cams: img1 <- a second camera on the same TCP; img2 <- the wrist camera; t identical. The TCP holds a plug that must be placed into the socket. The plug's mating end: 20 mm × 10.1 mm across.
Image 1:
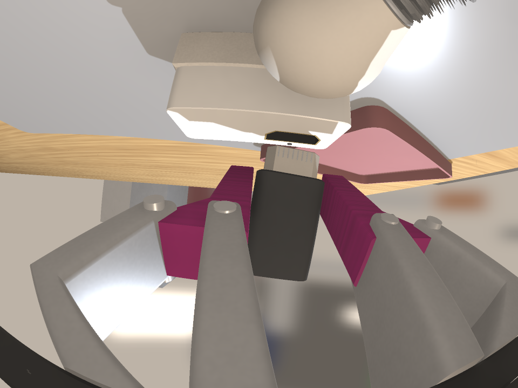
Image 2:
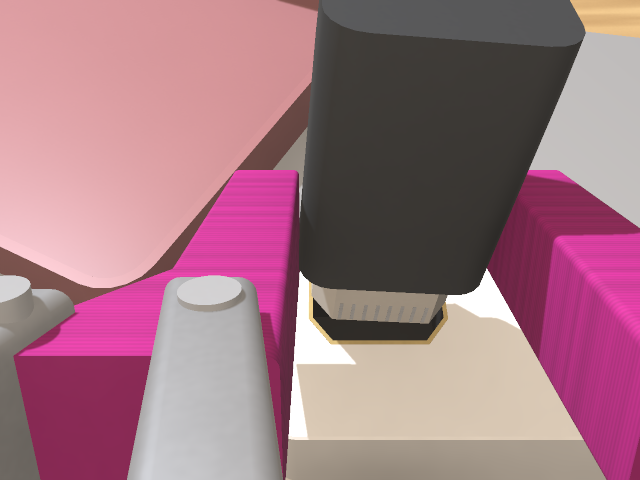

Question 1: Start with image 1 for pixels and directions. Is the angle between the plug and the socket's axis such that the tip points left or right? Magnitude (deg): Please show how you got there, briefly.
Tip at (293, 151)
30 mm back along its center line: (281, 230)
If it were straight, that would be at (288, 231)
The difference has a component of 7.4 px left
At about 2.72 px/mm, that's 7.4 / 2.72 = 2.7 mm
Its back end leans asin(2.7 / 30) = 5° that way, so its tip points right
So: Right, 5°
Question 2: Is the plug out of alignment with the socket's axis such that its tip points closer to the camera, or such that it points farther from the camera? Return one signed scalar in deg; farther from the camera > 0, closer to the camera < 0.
-2
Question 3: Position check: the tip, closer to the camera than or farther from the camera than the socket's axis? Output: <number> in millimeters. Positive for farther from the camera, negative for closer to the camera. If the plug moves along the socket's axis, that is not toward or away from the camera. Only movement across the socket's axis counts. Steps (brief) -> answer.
Image 1: tip at (293, 151), socket at (293, 137)
Image 2: tip at (378, 294), socket at (377, 311)
Let g be the gap along the axis, d the offset away from image 1's camera, and s the offset to the right in image 1
s ≈ 0.5 mm
In image 1 it looks 5.2 mm out along the axis: 0.95 g + 0.32 d = 5.2
In image 2 it looks 2.5 mm out along the axis: 0.56 g + 0.79 d - 0.27 s = 2.5
Solving: g = 5.7 mm, d = -0.7 mm
So: -0.7
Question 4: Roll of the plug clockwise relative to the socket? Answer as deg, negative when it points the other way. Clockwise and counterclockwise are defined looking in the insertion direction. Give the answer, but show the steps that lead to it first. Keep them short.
Across its tip, its midline runs from (267, 146) to (318, 156)
Matched to the socket, that would run from (267, 146) to (318, 156)
So it's rolled about 0°
So: 0
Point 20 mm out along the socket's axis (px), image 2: (388, 228)
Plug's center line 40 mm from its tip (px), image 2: (436, 57)
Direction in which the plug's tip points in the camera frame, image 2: [-0.08, 0.68, 0.73]
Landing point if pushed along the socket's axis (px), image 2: (375, 315)
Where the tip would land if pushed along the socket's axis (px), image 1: (294, 137)
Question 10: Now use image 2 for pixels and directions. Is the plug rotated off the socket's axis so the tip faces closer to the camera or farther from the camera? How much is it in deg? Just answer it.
Closer, 3°
